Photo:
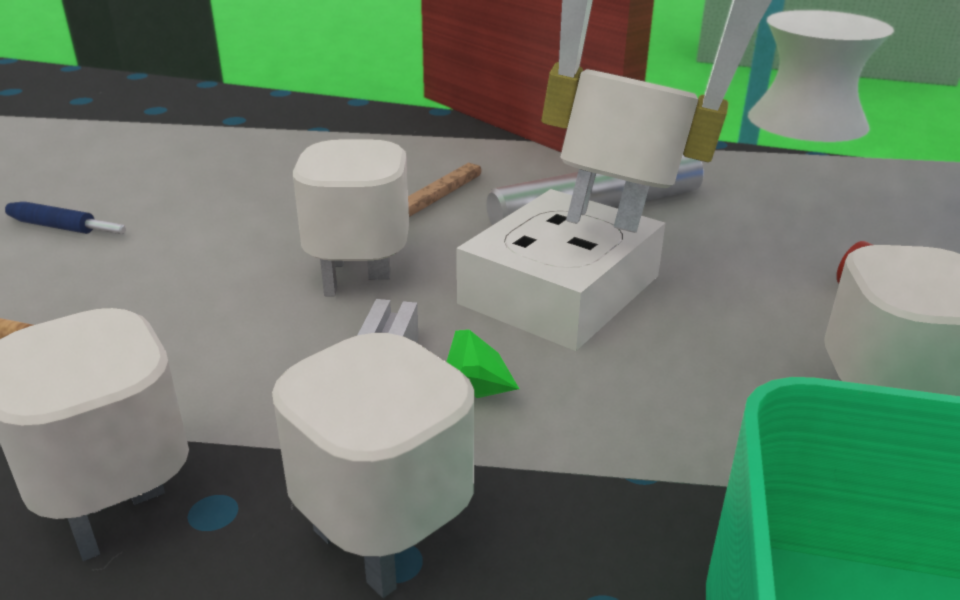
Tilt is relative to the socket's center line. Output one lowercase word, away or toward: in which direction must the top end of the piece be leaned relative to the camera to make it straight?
toward
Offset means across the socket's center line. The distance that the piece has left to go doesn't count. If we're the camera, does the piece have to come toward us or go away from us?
away from us
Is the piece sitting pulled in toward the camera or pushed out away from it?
Pulled in toward the camera, 7.9 mm.
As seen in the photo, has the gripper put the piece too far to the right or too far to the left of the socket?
It has put it too far to the right.
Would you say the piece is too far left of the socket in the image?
No
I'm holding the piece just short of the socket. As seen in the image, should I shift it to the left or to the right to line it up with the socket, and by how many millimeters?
To the left, 13.2 mm
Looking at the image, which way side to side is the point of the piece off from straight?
Left
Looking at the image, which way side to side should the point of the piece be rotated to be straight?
Right
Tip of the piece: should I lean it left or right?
Right.
